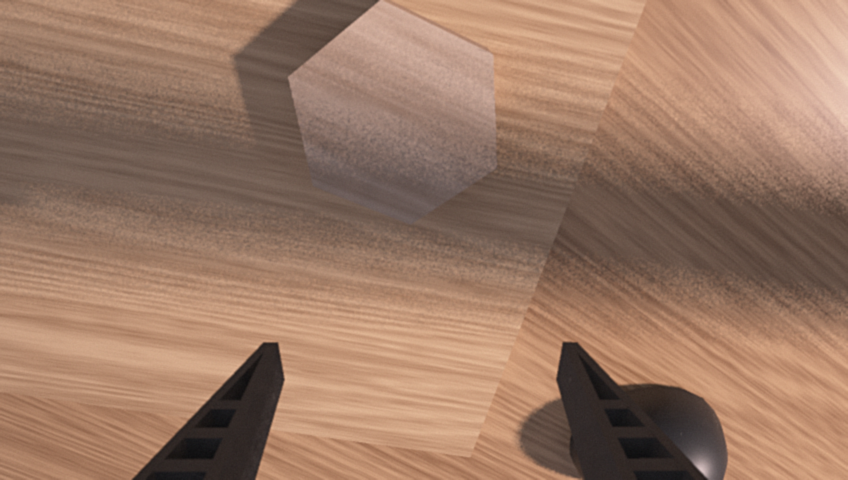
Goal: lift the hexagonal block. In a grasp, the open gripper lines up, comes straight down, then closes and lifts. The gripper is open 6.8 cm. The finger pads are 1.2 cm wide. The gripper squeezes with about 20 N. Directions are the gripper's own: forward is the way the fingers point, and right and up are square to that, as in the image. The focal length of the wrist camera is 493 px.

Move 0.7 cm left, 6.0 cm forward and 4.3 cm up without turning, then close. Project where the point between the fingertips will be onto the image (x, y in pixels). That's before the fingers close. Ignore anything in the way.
(398, 120)

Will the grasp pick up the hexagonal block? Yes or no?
Yes

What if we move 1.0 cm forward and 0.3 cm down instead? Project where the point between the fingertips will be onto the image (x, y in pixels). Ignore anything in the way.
(420, 342)

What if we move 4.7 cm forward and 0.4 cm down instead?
(420, 271)

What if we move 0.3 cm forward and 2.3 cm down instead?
(420, 419)
